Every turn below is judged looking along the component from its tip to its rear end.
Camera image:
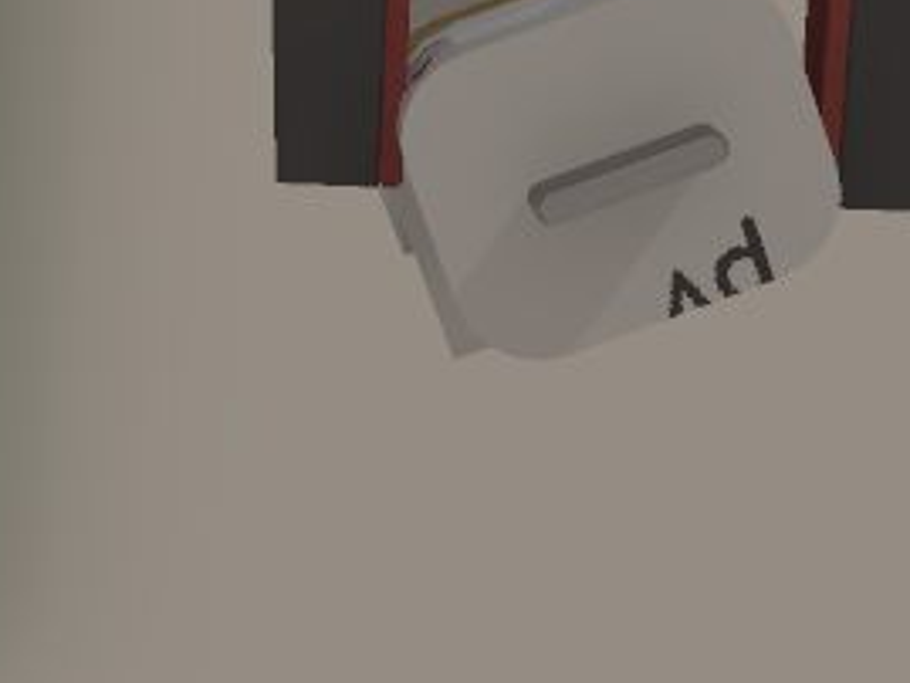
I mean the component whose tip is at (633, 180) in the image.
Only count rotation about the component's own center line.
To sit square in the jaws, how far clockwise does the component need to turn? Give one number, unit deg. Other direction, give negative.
23
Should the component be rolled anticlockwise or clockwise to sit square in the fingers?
Clockwise
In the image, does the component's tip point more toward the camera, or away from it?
Toward
